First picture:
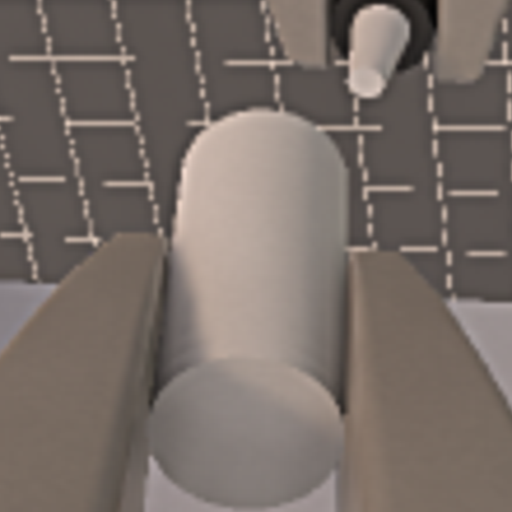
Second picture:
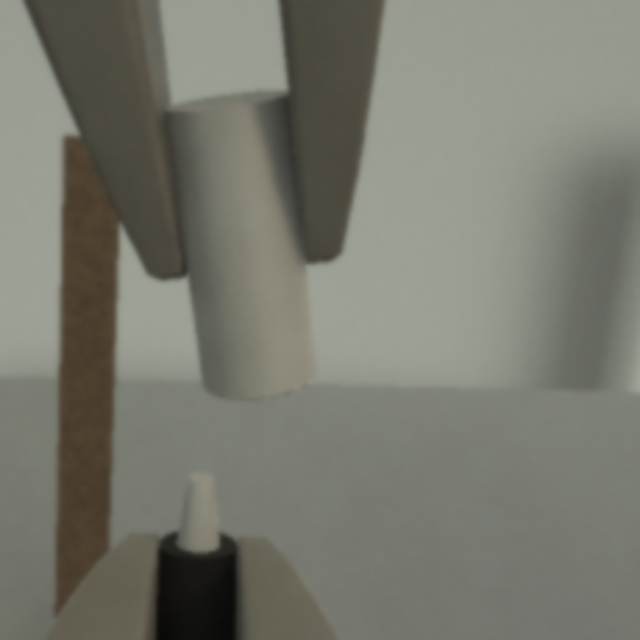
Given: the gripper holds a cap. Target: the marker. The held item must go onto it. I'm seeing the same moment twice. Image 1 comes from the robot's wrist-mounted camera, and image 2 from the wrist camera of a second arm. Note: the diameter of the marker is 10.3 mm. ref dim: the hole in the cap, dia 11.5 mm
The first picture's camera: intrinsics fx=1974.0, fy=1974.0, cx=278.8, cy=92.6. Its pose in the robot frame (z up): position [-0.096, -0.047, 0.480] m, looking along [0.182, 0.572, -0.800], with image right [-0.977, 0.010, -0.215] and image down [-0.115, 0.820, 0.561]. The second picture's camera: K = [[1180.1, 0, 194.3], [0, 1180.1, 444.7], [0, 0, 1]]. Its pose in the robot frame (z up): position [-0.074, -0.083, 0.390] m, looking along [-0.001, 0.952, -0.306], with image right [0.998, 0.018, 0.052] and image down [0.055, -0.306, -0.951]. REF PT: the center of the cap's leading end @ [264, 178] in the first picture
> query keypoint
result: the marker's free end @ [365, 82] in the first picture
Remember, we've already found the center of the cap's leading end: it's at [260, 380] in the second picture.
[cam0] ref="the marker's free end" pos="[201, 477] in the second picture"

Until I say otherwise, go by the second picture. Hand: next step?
Tilt the cap's rear end 9 degrees to the right and 4 degrees further from the camera, pivoting on its leading end. Shift the cap 6.3 mm to the left and 2.7 mm nearer to the camera. Then guide it straight on.

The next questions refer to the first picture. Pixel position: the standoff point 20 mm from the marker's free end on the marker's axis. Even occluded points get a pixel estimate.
[323, 229]

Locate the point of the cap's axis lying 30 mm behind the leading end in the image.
[247, 420]

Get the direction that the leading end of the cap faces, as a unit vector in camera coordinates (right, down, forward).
[0.03, -0.51, 0.86]

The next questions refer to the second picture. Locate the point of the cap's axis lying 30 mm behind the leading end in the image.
[228, 114]

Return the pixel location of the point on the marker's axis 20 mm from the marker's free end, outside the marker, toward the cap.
[207, 308]

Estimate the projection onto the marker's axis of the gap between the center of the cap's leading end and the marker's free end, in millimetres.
11.3 mm

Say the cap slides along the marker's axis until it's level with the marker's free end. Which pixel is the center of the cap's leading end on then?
[255, 472]

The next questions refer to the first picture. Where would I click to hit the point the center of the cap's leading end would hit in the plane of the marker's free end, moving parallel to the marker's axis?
[291, 99]

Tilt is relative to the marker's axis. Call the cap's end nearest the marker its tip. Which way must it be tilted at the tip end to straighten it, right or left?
right

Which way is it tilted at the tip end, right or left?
left
